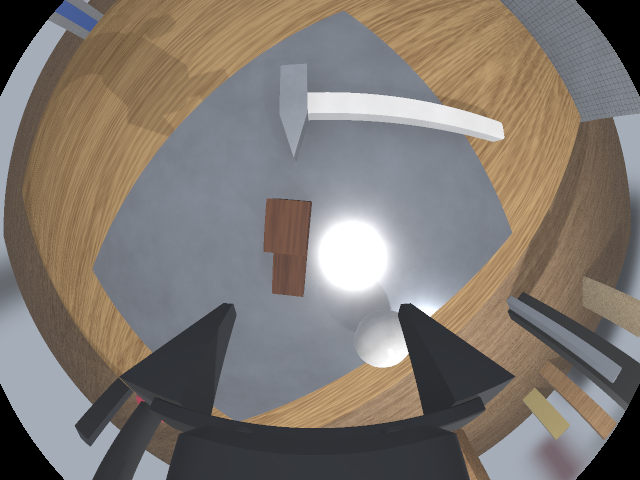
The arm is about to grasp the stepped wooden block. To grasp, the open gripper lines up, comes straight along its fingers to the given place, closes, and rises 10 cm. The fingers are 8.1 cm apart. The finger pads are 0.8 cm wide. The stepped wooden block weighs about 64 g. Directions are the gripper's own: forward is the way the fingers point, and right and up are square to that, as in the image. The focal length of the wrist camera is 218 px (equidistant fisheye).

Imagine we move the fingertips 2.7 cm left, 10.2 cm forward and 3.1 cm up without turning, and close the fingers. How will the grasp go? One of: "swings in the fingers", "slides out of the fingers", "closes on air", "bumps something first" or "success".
success

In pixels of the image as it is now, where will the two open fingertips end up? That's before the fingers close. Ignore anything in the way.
(239, 196) and (333, 194)

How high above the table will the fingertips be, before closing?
3.5 cm
